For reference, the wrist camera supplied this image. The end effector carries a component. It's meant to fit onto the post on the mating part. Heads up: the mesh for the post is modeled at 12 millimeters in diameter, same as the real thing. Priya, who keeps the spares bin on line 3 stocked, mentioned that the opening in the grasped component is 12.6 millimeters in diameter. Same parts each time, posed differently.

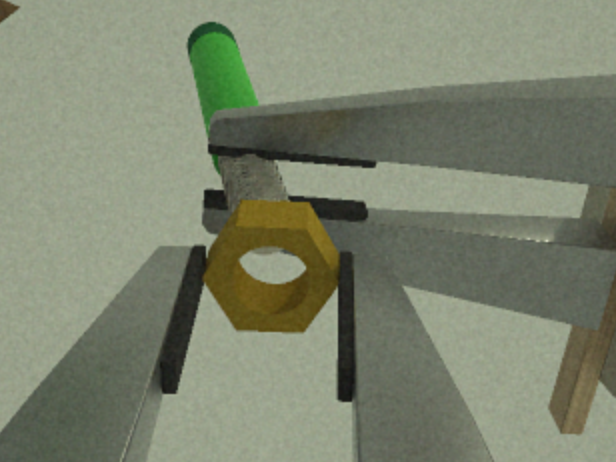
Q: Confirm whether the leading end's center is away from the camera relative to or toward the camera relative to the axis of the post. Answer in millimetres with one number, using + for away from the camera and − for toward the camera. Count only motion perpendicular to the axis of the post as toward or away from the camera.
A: -2.5
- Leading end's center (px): (274, 251)

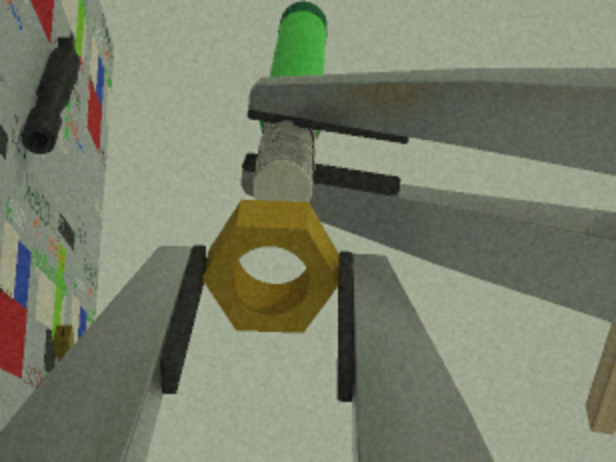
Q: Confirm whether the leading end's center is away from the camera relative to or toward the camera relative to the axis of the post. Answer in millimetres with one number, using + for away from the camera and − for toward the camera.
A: 0.0
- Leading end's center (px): (274, 251)
